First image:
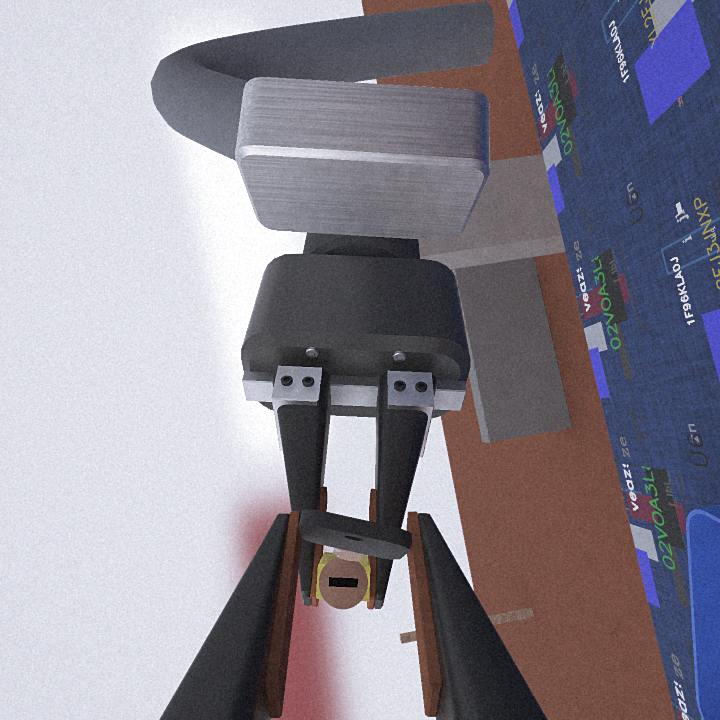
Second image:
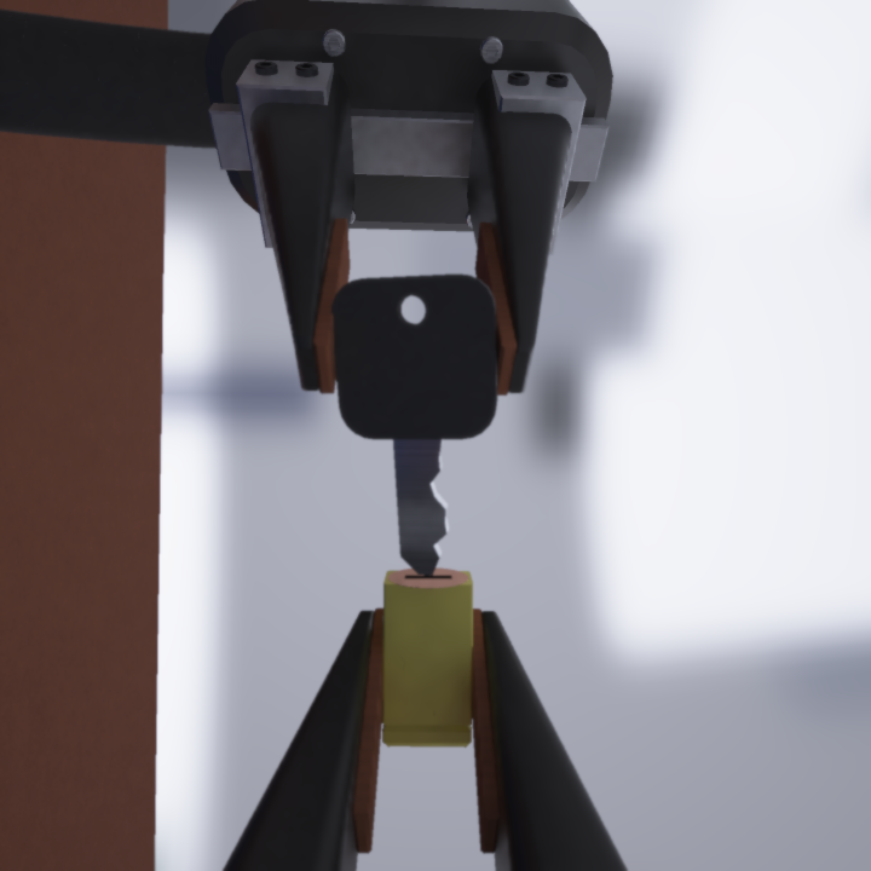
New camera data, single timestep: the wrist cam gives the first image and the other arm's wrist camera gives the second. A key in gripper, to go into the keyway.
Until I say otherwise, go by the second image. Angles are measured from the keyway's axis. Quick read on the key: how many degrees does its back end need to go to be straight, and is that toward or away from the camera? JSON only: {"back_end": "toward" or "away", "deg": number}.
{"back_end": "away", "deg": 14}

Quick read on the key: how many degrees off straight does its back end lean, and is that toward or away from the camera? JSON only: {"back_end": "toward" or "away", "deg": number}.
{"back_end": "toward", "deg": 14}

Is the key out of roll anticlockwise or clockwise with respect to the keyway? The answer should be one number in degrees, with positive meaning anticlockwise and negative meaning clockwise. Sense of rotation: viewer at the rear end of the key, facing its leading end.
-9

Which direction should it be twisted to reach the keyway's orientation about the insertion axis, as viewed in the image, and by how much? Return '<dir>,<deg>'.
counterclockwise,9

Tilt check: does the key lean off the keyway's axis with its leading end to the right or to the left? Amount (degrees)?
3° right

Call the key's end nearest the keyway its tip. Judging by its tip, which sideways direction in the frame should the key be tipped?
Left

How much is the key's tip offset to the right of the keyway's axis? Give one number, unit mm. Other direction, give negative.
-0.3

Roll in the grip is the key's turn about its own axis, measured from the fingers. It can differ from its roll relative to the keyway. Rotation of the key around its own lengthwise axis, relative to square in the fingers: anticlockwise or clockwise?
clockwise

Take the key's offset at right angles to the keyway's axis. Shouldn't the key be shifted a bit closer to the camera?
No

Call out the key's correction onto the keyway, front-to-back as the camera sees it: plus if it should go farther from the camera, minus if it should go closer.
+7.3 mm

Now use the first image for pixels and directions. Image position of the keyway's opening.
x=343, y=582

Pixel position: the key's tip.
x=345, y=555

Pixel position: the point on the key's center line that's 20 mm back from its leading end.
x=349, y=545

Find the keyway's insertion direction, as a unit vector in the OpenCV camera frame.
[-0.01, 0.26, 0.97]

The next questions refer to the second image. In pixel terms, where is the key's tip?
x=426, y=571

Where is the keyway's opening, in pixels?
x=428, y=577

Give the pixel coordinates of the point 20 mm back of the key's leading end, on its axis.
x=420, y=450

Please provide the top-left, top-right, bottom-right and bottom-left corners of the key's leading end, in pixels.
x=420, y=568, x=434, y=568, x=432, y=575, x=418, y=574

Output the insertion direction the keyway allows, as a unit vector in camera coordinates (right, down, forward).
[-0.01, 1.00, 0.01]

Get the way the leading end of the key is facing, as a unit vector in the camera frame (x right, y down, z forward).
[0.04, 0.97, 0.25]

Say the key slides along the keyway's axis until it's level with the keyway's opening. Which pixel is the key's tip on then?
x=426, y=588

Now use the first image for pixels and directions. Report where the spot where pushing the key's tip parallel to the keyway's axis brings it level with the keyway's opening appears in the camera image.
x=345, y=554

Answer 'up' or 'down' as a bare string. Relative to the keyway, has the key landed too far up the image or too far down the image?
up

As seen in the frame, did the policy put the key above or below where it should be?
Above
